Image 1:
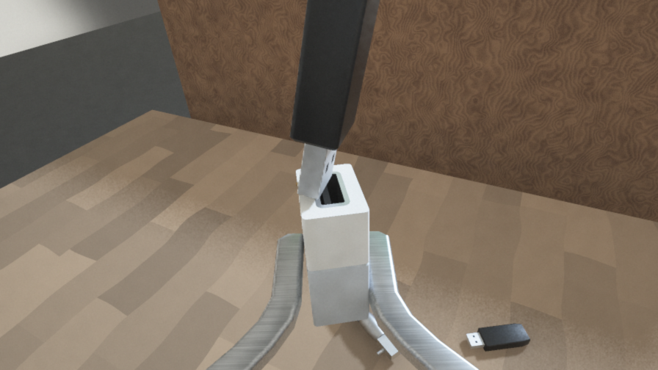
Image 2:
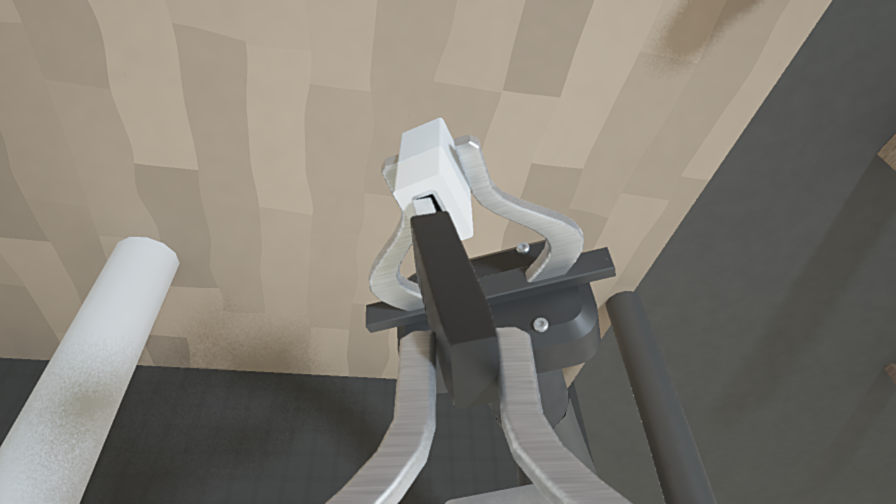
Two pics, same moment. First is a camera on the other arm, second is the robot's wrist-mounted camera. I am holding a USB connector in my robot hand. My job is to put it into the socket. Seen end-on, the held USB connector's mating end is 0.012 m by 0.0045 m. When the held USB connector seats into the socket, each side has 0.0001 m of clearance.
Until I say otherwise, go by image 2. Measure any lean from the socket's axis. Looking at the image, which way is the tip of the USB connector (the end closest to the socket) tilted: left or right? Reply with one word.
left
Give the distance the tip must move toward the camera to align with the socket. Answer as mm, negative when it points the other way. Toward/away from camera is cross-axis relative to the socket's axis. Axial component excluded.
0.9
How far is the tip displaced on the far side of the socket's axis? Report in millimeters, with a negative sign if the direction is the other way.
0.9
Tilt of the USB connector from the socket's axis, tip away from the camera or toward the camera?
away
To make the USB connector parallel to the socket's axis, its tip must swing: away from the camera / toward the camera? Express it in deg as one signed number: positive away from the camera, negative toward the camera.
-7
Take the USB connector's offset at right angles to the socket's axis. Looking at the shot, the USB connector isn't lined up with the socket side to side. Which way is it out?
Left
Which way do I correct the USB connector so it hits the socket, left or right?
right
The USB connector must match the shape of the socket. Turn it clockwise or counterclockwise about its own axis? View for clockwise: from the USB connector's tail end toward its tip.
counterclockwise
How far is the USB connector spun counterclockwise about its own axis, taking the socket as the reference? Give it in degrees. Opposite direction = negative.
-21
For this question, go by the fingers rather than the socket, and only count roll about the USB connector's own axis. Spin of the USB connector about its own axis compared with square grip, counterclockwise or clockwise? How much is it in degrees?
1 deg counterclockwise
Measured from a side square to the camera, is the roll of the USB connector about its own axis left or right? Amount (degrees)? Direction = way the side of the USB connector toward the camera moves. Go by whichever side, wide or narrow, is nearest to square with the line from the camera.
11 deg right
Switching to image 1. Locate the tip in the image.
(315, 184)
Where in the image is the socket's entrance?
(329, 188)
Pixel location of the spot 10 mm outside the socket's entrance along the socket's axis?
(326, 145)
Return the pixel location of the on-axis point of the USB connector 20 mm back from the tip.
(331, 91)
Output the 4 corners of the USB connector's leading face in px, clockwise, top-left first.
(312, 170), (331, 175), (318, 200), (296, 194)
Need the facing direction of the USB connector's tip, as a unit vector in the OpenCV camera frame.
[-0.17, 0.87, 0.46]
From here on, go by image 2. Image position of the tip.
(423, 219)
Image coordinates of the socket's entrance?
(434, 214)
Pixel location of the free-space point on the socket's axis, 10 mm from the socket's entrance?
(434, 239)
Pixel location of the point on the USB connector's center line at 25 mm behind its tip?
(443, 279)
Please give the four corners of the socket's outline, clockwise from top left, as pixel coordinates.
(415, 199), (432, 192), (453, 229), (436, 235)
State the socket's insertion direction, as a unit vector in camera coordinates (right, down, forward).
[-0.01, -0.64, 0.77]
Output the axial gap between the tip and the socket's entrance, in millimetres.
1.1
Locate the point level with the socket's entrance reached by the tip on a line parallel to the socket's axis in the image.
(423, 217)
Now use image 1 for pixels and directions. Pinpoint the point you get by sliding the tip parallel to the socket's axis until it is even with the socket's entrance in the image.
(315, 188)
